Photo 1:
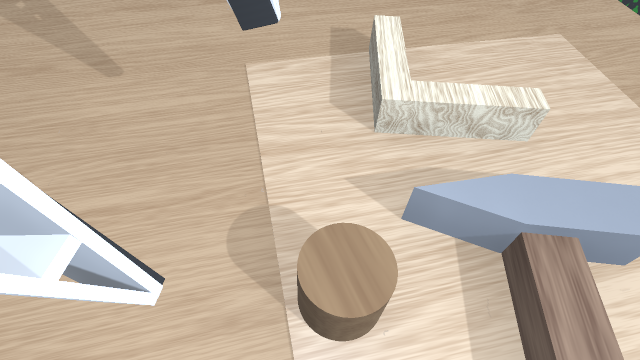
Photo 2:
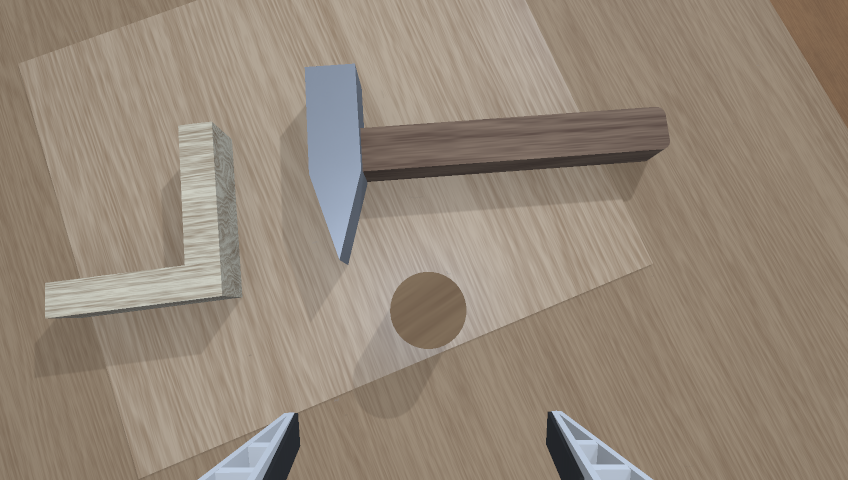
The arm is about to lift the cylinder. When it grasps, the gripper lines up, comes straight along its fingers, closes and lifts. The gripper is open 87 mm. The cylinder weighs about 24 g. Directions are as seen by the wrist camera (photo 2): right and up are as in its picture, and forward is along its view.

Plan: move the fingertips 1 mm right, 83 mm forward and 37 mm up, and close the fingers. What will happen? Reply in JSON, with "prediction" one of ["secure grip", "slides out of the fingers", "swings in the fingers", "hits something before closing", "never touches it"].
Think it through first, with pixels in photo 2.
Open fingertips: (344, 294) and (506, 293)
Their height above the table: 24 mm
Way in: clear.
The fingers overlap it by 12 mm from their tips.
Width at the pads: 38 mm
Once gripped, the pads press on it head-on.
Weight: about 24 g
Center of mass: (427, 309)
The pads can hold that.
Answer: {"prediction": "secure grip"}

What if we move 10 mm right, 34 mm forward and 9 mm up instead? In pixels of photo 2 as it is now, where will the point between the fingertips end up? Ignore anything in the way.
(446, 374)

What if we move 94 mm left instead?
(157, 428)

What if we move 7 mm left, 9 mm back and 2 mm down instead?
(402, 445)

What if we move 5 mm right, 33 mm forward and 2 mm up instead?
(435, 392)

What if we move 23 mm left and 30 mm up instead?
(357, 343)
